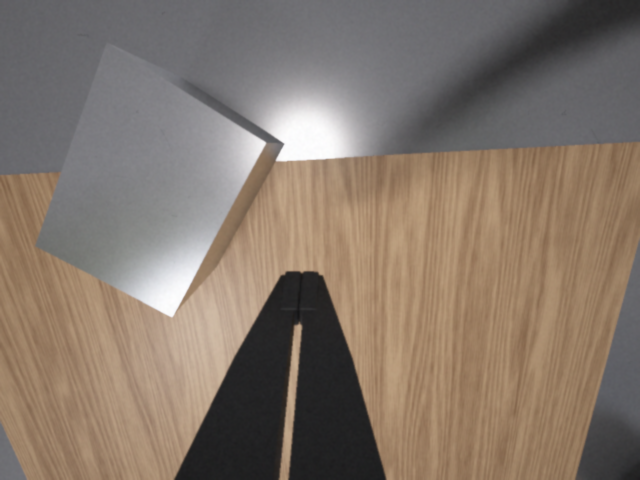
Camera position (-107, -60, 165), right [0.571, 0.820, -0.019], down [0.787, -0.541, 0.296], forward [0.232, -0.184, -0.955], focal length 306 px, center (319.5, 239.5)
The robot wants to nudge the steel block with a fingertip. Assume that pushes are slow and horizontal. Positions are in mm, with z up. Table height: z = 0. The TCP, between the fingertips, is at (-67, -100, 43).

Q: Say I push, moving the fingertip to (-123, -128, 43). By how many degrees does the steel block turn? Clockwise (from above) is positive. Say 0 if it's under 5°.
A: 22

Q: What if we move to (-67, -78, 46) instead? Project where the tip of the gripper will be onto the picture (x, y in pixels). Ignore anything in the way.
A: (345, 253)

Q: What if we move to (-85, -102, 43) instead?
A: (273, 248)

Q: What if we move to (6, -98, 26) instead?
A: (387, 366)
